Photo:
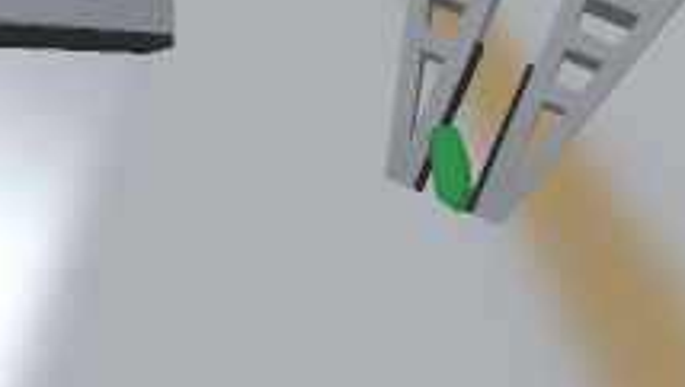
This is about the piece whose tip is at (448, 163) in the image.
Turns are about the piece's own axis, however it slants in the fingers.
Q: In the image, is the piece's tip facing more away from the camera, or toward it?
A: toward
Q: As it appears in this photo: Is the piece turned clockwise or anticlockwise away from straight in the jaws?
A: anticlockwise
